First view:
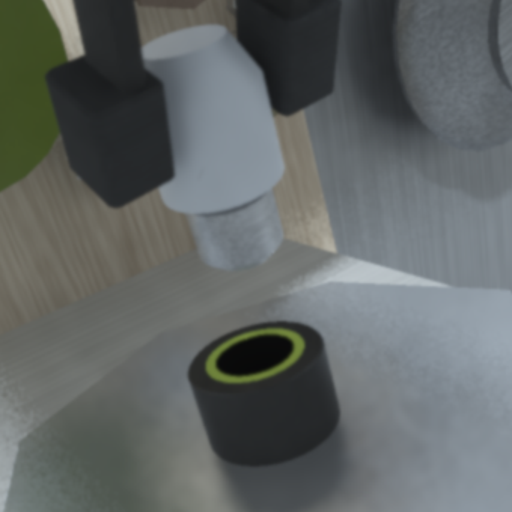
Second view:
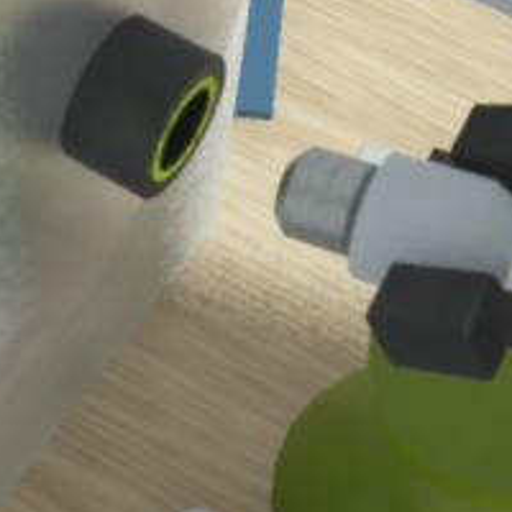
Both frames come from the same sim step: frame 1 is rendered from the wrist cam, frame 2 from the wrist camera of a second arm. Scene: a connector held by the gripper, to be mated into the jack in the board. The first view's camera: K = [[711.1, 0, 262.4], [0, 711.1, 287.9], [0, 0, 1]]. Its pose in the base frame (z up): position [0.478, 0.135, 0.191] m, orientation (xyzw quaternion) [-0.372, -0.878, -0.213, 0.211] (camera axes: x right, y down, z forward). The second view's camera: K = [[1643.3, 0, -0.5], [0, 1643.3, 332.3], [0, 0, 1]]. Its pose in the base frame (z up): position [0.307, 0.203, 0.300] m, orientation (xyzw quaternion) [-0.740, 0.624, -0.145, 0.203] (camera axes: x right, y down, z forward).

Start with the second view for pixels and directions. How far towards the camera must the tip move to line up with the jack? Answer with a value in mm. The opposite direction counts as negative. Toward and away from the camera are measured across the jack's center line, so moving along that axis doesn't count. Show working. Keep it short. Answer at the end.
The second view: tip at (288, 187), jack at (184, 129)
The first view: tip at (244, 253), jack at (254, 354)
Let g be the gap along the axis, d the offset away from the second view's camera, and s the offset downward in the second view
s ≈ 0.2 mm
In the second view it looks 18.0 mm out along the axis: 0.96 g + 0.27 d = 18.0
In the first view it looks 2.9 mm across the axis (right is positive): -0.84 d + 0.54 s = 2.9
Solving: g = 19.7 mm, d = -3.3 mm
Final answer: -3.3
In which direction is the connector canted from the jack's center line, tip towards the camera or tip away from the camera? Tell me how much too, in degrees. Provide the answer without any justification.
Away, 5 degrees
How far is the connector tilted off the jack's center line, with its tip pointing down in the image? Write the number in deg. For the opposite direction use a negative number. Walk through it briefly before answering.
Tip at (288, 187)
30 mm back along its center line: (480, 248)
If it were straight, that would be at (466, 283)
The difference has a component of 37.3 px up in the image
At about 7.0 px/mm, that's 37.3 / 7.0 = 5.3 mm
Its back end leans asin(5.3 / 30) = 10° that way, so its tip points down in the image
Final answer: 10
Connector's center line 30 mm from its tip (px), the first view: (194, 82)
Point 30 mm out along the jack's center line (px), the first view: (210, 198)
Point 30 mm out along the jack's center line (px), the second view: (352, 220)
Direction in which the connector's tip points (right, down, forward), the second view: [-0.85, -0.33, 0.41]
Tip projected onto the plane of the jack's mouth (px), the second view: (178, 128)
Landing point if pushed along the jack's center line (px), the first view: (271, 353)
